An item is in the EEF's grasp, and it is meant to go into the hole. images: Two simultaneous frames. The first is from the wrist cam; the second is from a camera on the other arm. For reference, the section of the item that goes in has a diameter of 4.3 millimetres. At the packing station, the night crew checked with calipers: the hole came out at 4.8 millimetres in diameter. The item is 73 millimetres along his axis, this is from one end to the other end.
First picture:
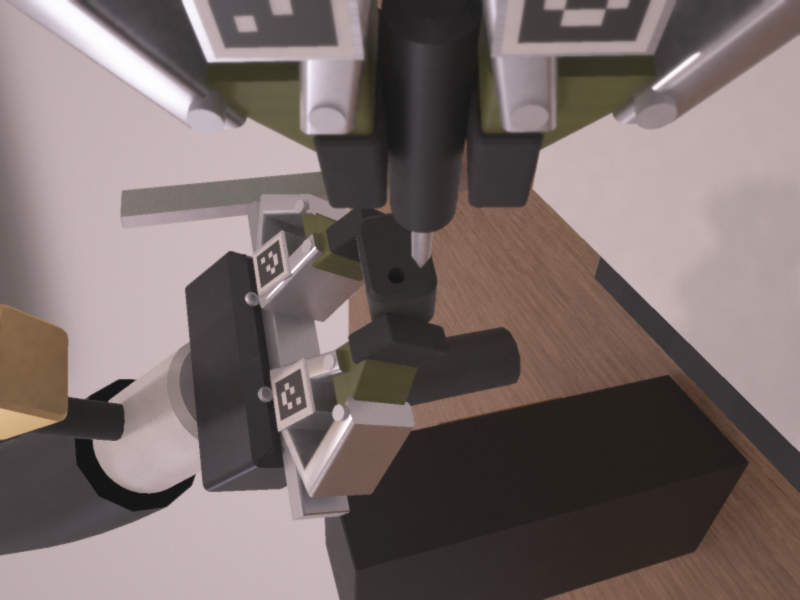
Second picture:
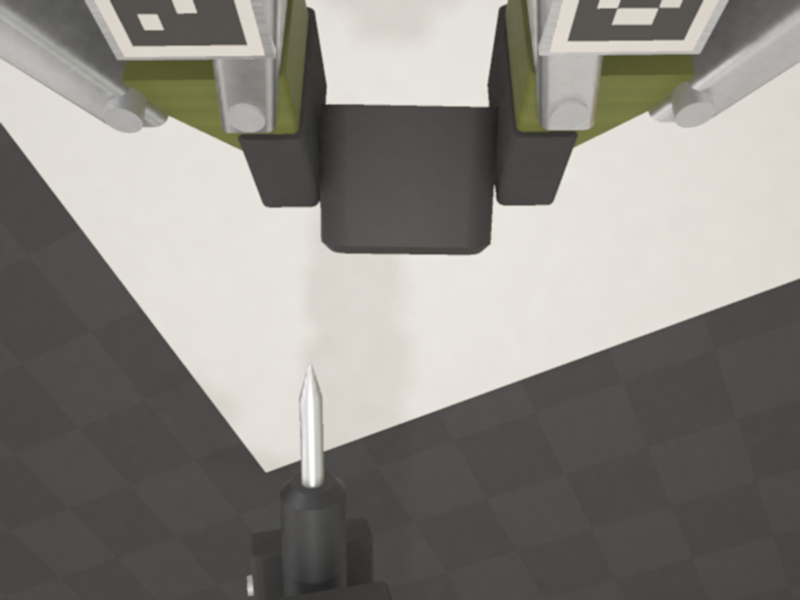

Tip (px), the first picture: [420, 266]
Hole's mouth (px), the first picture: [396, 275]
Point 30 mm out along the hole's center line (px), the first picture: [394, 216]
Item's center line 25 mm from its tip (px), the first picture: [423, 207]
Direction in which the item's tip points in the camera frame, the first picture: [0.01, 0.40, 0.92]
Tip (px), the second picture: [310, 364]
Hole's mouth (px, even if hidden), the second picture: [364, 245]
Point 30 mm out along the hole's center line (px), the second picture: [363, 411]
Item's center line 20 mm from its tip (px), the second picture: [312, 462]
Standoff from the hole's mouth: 22.7 mm
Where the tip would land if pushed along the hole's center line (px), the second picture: [307, 240]
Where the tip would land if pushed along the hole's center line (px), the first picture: [419, 305]
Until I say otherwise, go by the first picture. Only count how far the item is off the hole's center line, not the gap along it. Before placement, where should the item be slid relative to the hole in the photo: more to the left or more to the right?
It should be slid more to the left.
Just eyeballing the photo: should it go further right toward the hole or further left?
It should go further left.
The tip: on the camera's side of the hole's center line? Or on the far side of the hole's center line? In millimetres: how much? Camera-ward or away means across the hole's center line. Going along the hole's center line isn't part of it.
Camera's side, 8.9 mm
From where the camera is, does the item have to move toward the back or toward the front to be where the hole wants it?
back
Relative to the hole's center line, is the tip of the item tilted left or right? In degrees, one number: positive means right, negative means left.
0
